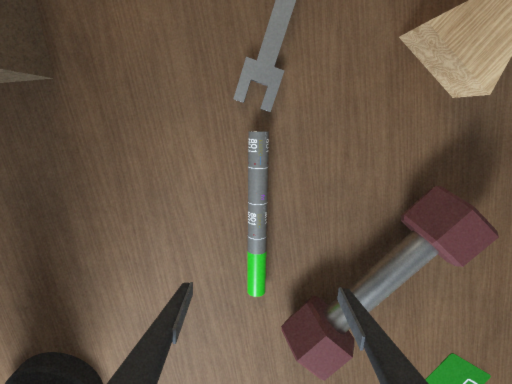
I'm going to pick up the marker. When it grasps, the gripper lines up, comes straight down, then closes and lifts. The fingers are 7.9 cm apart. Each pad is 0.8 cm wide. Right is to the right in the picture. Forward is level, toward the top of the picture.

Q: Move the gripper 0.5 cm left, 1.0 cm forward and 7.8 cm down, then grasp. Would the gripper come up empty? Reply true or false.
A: true

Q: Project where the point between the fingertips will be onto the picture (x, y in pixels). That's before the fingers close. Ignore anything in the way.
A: [255, 222]

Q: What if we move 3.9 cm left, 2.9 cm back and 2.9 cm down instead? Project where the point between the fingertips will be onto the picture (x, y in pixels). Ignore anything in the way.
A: [204, 303]

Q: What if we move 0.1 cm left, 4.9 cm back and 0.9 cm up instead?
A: [263, 376]

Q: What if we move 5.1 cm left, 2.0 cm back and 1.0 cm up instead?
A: [169, 333]

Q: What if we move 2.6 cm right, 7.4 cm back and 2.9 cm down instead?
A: [300, 358]
